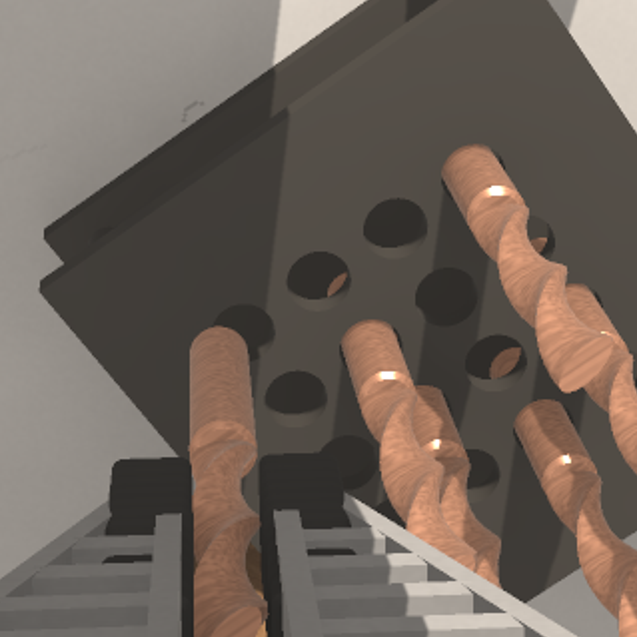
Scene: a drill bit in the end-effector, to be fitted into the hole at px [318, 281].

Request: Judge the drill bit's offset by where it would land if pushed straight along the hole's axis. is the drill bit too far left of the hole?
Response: yes

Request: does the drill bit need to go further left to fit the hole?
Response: no

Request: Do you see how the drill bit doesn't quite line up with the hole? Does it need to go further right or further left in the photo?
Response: It needs to go further right.

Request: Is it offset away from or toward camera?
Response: Away

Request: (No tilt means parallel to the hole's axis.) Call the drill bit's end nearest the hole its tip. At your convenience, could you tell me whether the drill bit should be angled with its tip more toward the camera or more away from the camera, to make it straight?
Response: Toward

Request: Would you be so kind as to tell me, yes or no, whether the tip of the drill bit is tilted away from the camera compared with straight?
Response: Yes

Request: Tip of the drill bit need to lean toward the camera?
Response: Yes
